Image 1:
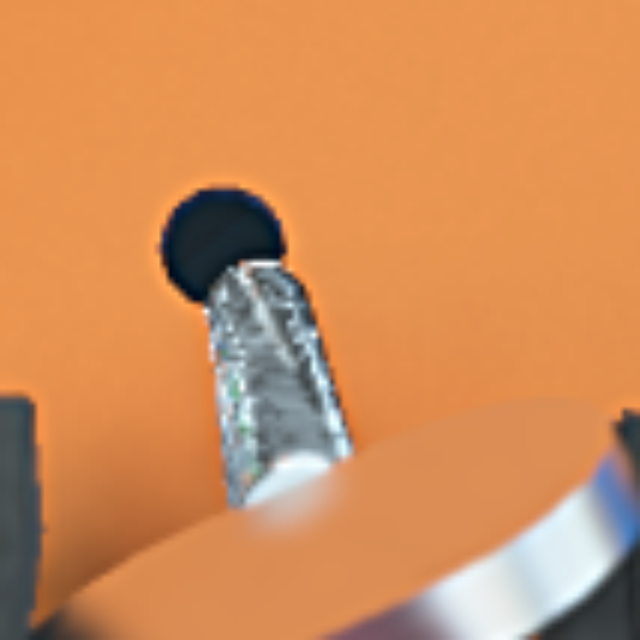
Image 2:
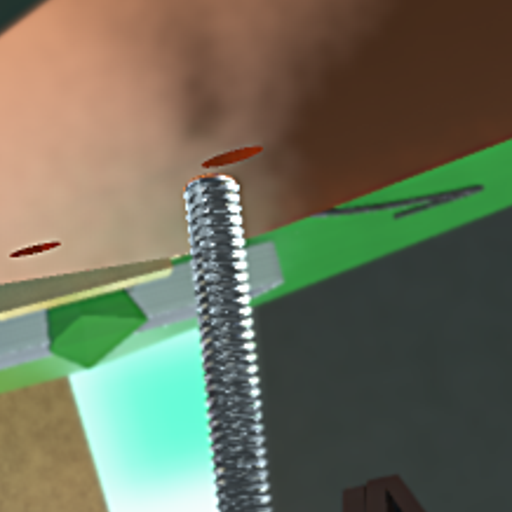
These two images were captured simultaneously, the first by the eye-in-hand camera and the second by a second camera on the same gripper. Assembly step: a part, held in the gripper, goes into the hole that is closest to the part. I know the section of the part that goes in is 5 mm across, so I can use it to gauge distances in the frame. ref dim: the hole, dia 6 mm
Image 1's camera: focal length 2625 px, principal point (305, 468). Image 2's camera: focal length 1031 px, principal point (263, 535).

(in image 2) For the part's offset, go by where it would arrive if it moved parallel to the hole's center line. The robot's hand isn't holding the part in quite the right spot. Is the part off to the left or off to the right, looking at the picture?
It's off to the left.
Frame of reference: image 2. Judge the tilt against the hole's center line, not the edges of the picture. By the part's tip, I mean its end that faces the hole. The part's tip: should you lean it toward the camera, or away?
toward
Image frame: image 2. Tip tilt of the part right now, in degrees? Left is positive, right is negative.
-9°
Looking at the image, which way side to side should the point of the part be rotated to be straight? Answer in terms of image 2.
Left
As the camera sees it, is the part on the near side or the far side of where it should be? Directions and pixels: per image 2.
the near side
